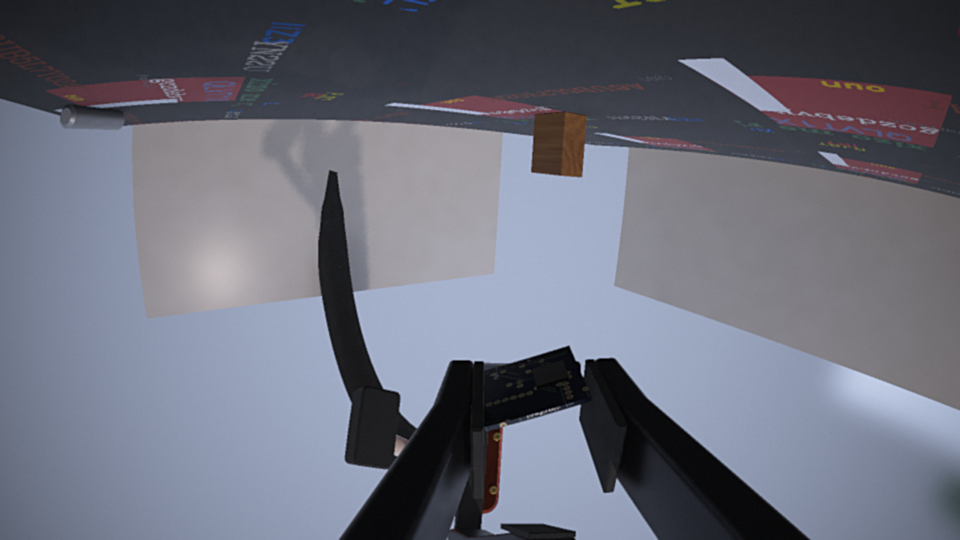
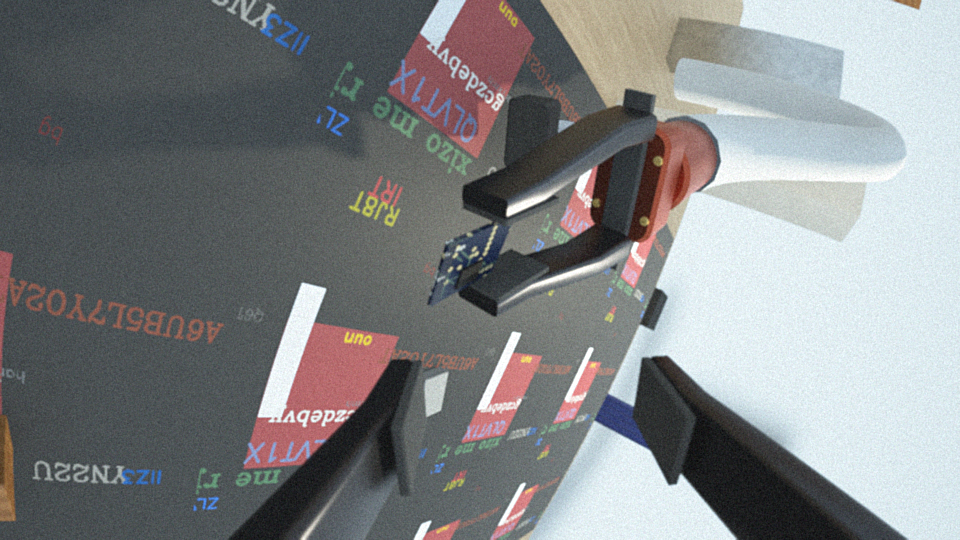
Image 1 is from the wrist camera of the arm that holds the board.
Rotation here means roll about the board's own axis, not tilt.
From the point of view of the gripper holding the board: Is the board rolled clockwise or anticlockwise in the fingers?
Anticlockwise
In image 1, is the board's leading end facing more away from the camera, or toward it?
Away
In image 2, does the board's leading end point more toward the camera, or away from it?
Toward
